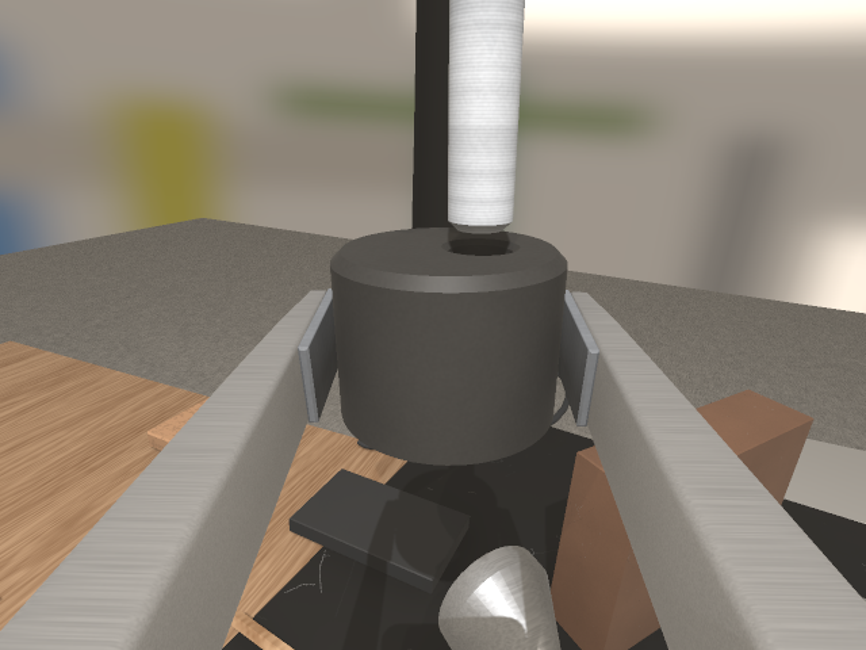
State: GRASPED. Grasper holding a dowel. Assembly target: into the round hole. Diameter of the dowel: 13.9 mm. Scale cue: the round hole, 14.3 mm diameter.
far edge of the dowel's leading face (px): (480, 225)
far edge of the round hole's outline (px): (480, 239)
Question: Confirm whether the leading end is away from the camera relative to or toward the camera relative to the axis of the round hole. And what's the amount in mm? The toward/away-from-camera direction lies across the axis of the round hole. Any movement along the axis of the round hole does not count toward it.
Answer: away, 1 mm
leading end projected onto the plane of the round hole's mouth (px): (479, 245)
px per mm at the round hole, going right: 4.7
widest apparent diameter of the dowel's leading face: 46 px
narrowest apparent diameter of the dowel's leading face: 9 px
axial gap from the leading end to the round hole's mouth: 3 mm
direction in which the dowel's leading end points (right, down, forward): [0.00, 0.93, 0.36]
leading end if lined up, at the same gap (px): (480, 230)
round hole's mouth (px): (480, 246)
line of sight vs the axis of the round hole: 78°
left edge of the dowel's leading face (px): (456, 228)
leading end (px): (479, 229)
